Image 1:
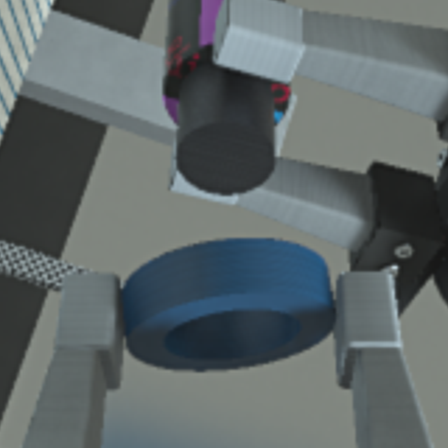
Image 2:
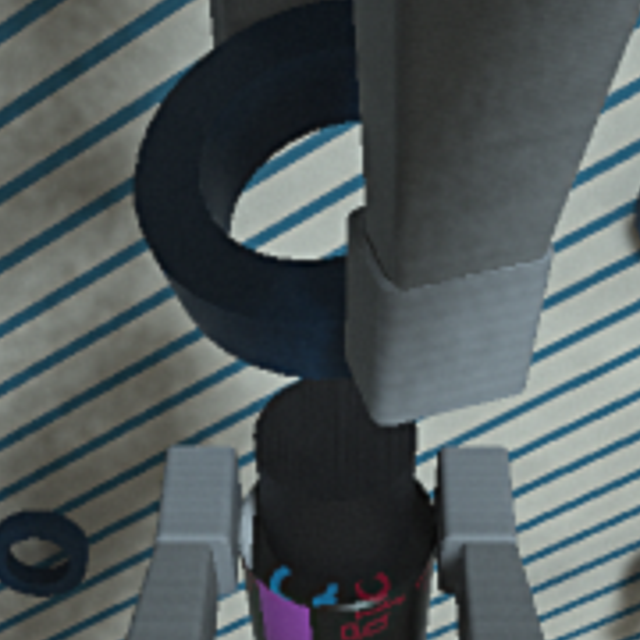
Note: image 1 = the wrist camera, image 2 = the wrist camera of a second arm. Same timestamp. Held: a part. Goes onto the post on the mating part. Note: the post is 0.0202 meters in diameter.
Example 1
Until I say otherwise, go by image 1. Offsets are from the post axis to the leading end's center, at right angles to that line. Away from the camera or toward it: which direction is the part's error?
Toward the camera.

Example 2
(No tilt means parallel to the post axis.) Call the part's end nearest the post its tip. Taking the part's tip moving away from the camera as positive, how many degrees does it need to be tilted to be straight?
14.1°

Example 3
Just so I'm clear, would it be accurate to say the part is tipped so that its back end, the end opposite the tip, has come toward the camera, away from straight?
No

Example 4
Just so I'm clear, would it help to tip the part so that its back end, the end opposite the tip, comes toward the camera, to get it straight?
Yes

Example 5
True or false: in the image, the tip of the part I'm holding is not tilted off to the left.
False

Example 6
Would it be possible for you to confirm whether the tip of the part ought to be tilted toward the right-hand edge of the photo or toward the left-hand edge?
It ought to be tilted toward the right-hand edge.

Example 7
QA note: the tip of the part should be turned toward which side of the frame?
Right
